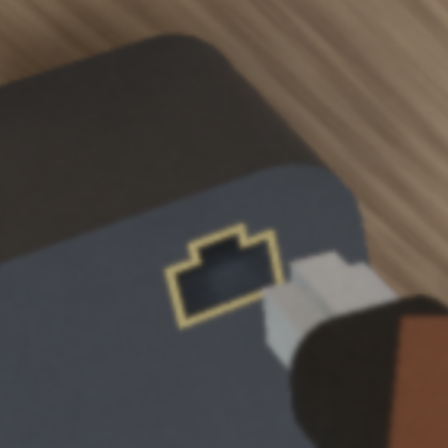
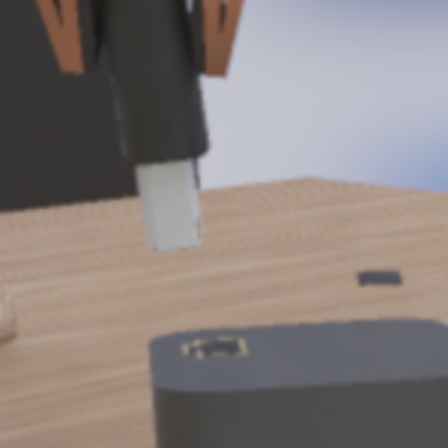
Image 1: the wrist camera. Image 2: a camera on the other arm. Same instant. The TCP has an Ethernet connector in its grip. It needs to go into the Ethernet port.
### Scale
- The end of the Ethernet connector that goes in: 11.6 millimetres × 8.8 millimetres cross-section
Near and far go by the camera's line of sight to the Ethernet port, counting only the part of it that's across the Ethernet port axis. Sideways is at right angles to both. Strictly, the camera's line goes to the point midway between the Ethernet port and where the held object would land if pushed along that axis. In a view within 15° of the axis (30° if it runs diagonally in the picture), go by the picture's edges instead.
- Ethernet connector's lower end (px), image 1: (315, 301)
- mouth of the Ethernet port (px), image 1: (226, 278)
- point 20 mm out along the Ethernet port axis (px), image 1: (290, 368)
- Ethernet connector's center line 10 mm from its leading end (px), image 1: (352, 343)
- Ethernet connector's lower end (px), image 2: (181, 244)
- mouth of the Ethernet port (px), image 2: (220, 347)
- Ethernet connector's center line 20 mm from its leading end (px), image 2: (164, 128)
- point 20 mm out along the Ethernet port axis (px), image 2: (213, 233)
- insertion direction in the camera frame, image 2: [0.02, 0.96, 0.27]
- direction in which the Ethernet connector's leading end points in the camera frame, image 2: [0.11, 0.95, 0.28]
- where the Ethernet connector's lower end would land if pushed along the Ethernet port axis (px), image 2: (188, 343)
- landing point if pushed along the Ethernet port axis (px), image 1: (255, 227)

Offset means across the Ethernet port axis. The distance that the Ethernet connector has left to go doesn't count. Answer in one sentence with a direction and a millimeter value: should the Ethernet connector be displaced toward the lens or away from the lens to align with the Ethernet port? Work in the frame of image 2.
It should be displaced 4.6 mm toward the lens.

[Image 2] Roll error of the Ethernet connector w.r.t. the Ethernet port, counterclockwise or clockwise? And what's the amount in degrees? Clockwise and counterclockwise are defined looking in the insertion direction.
7.3° clockwise

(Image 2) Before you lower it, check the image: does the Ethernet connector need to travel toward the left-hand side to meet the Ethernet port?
No

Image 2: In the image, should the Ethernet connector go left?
No

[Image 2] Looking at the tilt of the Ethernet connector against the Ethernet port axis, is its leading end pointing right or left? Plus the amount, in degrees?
4.9° right

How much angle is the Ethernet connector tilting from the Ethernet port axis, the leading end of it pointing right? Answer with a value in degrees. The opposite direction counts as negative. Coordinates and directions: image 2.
+4.9

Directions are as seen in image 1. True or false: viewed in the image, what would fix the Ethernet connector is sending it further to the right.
False

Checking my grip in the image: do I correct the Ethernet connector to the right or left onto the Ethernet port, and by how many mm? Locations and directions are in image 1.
Left, 6.4 mm
